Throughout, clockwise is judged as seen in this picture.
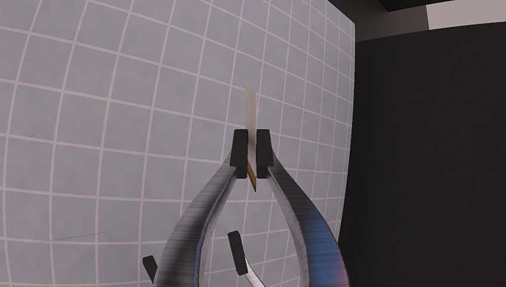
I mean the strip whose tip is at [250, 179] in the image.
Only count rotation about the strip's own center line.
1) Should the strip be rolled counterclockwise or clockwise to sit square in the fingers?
Clockwise
